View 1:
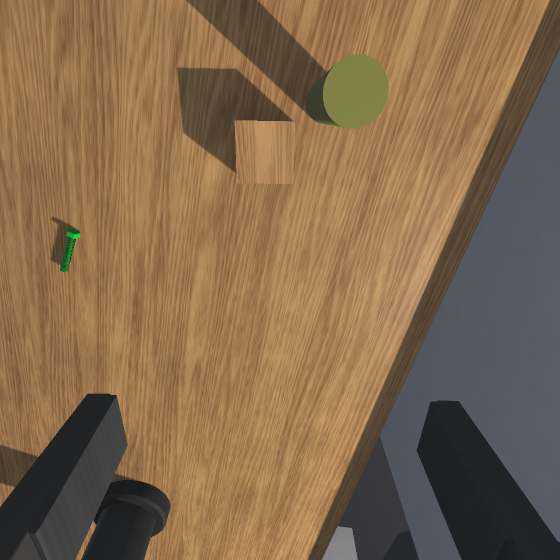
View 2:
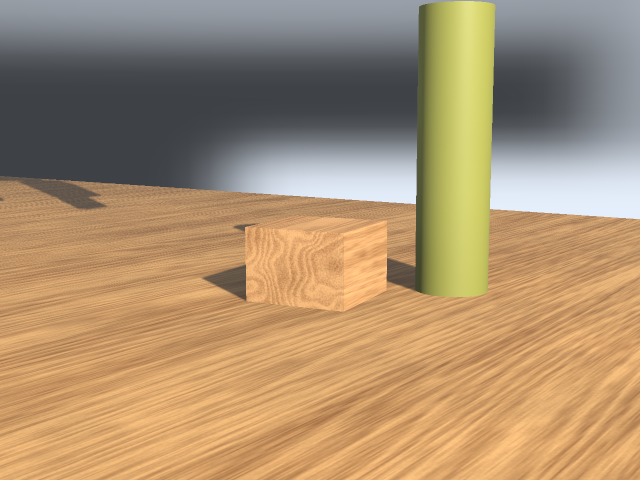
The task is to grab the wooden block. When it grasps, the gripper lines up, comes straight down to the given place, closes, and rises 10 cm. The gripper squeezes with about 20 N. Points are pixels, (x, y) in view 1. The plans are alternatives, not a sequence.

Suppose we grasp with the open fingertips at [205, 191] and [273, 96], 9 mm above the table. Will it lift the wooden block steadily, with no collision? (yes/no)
no

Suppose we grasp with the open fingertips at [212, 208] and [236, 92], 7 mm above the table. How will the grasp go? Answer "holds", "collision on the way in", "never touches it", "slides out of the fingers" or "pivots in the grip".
slides out of the fingers

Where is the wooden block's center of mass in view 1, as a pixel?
[265, 151]

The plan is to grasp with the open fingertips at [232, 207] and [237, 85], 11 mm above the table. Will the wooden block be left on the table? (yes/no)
no

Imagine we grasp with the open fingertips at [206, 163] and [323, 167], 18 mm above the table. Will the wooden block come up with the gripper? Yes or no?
Yes

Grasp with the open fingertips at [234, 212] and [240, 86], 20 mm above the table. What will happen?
It's held firmly, and lifts cleanly.

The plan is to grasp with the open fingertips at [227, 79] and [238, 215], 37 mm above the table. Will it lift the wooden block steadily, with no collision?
No.

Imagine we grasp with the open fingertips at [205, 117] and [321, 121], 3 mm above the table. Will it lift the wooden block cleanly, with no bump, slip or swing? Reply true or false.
false

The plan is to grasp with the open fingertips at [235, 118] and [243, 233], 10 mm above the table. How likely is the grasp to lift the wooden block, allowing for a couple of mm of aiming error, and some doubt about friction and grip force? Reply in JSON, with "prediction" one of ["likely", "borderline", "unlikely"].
{"prediction": "borderline"}
